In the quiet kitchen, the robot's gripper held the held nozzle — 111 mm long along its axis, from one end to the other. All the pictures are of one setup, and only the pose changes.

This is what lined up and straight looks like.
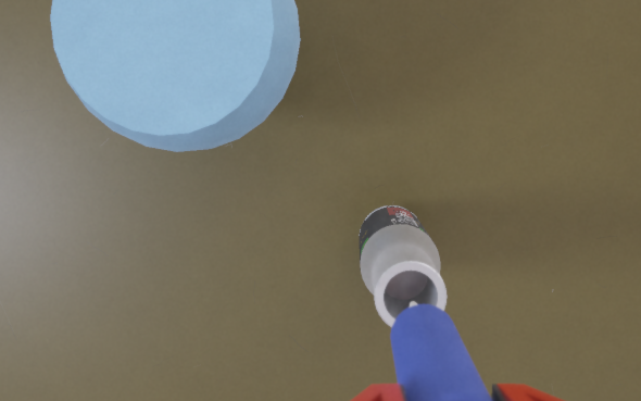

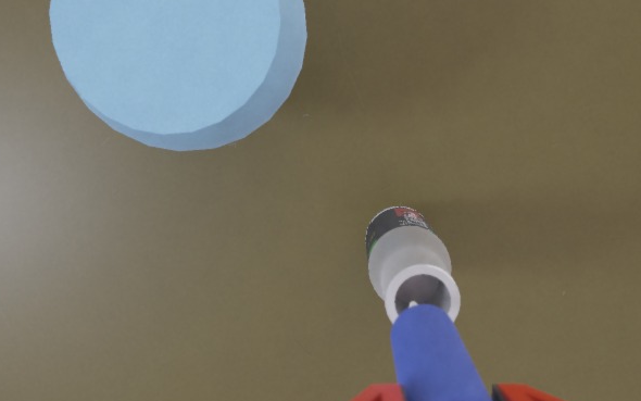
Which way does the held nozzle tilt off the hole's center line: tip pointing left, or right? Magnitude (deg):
0°

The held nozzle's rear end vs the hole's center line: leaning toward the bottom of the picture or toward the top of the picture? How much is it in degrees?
0°

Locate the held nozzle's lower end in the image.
(413, 304)

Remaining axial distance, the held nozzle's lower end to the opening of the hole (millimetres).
Unclear from nearly end-on: about 0 to 15 mm. A side view would settle it.

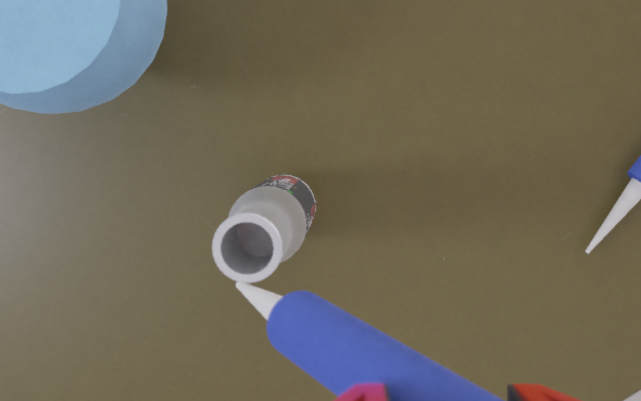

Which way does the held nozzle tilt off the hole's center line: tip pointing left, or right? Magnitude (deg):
left, 27°

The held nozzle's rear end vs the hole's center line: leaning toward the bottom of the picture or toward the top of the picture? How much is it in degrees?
down, 4°

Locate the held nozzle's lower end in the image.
(239, 284)

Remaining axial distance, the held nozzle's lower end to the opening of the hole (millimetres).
Unclear from nearly end-on: about 16 to 45 mm. A side view would settle it.

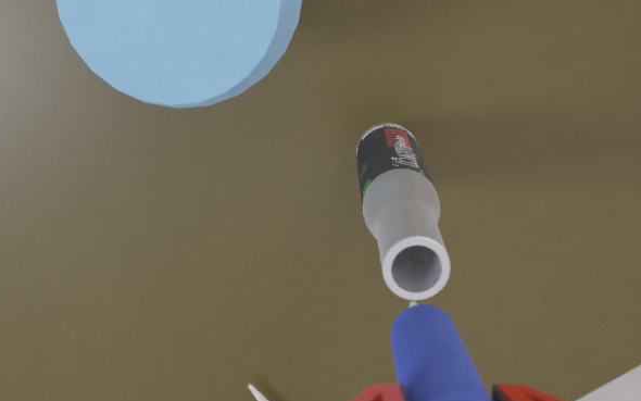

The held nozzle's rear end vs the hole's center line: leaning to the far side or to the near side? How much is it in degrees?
near side, 12°

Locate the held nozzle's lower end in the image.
(413, 304)

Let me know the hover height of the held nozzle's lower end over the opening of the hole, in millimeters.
28.7 mm

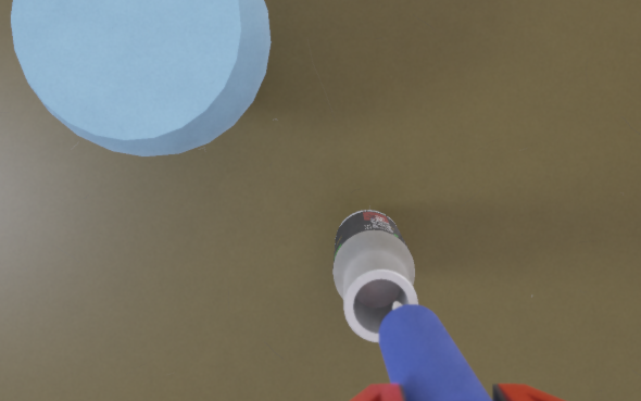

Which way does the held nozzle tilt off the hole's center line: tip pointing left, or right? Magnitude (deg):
left, 2°

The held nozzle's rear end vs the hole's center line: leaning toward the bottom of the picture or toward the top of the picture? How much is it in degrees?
0°

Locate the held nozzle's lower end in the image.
(396, 304)

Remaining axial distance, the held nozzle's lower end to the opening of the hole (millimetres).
Unclear from nearly end-on: about 0 to 18 mm. A side view would settle it.

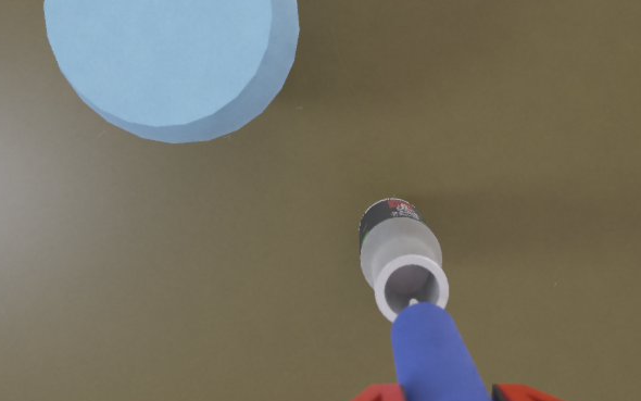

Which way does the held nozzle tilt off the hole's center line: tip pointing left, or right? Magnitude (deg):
0°

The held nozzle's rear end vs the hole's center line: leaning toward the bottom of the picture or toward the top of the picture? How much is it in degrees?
0°

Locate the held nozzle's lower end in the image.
(413, 301)

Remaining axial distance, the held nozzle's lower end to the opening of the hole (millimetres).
Unclear from nearly end-on: about 0 to 19 mm. A side view would settle it.

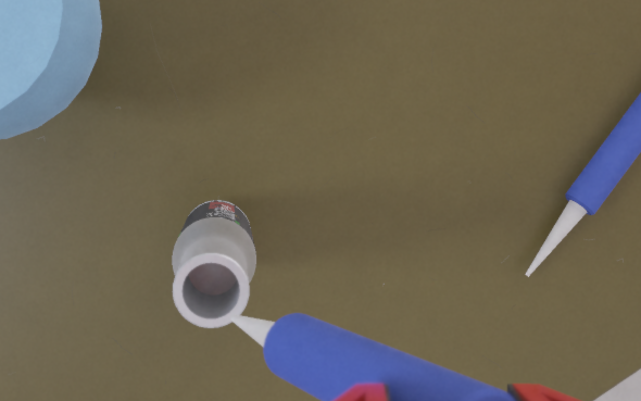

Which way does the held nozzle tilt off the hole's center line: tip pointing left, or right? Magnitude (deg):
left, 20°

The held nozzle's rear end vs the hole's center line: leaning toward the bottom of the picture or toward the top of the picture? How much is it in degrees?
up, 1°

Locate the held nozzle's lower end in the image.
(233, 318)

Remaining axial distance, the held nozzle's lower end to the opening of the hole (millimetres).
Unclear from nearly end-on: about 0 to 24 mm. A side view would settle it.

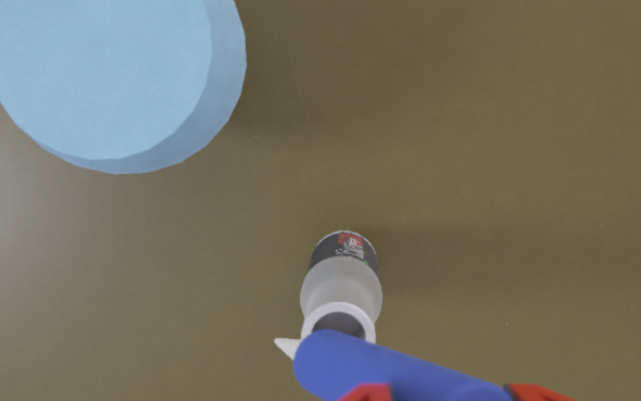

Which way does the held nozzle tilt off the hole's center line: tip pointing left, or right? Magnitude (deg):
left, 21°

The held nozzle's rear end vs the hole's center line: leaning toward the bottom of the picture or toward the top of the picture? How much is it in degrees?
up, 5°

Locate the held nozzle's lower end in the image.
(277, 341)

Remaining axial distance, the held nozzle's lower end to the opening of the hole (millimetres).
Unclear from nearly end-on: about 0 to 22 mm. A side view would settle it.
